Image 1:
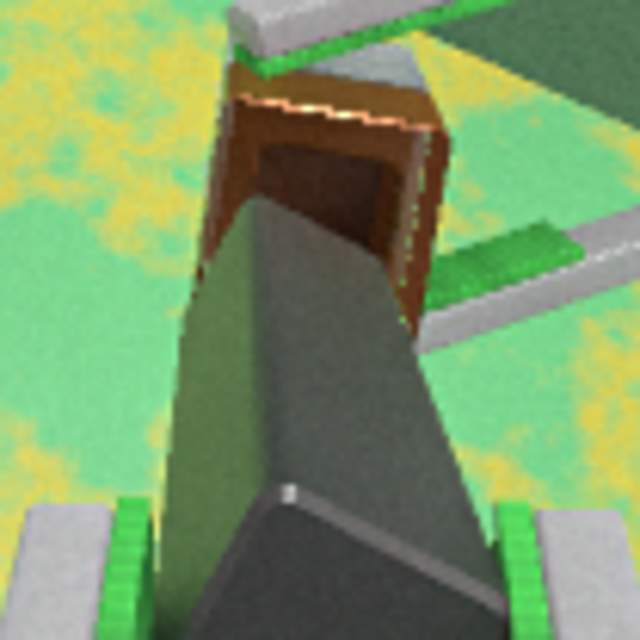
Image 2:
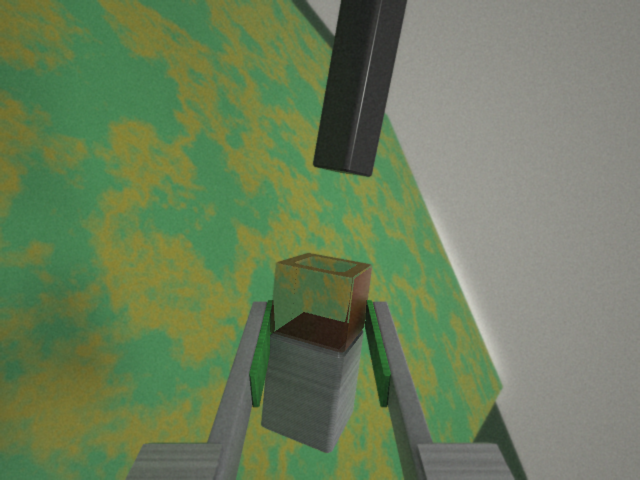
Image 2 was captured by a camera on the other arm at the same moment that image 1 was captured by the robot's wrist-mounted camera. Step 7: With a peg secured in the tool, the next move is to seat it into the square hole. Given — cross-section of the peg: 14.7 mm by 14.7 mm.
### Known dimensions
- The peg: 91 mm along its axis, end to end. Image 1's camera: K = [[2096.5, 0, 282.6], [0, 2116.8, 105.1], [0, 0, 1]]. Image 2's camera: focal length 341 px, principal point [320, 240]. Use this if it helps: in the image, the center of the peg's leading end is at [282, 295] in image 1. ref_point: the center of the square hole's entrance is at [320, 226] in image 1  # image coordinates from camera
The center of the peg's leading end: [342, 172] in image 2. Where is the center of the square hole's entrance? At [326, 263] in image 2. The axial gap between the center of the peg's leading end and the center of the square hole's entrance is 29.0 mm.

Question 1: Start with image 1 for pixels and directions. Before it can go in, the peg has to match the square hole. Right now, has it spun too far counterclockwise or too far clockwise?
clockwise
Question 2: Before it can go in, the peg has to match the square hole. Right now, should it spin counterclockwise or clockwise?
counterclockwise
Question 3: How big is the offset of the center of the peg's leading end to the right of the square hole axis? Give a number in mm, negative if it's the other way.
-4.3
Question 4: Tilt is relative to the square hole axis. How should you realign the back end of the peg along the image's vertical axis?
Tilt it down
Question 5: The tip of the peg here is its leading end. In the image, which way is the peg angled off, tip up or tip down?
Tip down
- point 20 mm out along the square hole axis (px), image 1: [326, 277]
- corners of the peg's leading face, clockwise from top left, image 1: [253, 197], [381, 266], [311, 392], [184, 325]
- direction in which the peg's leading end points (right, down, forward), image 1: [-0.03, -0.11, 0.99]
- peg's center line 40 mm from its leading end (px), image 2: [367, 37]
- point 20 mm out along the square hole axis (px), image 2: [333, 200]
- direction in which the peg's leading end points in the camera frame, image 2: [-0.18, 0.97, 0.17]
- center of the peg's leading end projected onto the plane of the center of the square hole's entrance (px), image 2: [331, 261]
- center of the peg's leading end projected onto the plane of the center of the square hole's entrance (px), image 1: [279, 219]
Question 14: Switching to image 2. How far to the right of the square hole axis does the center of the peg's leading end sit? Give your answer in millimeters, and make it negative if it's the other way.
1.5
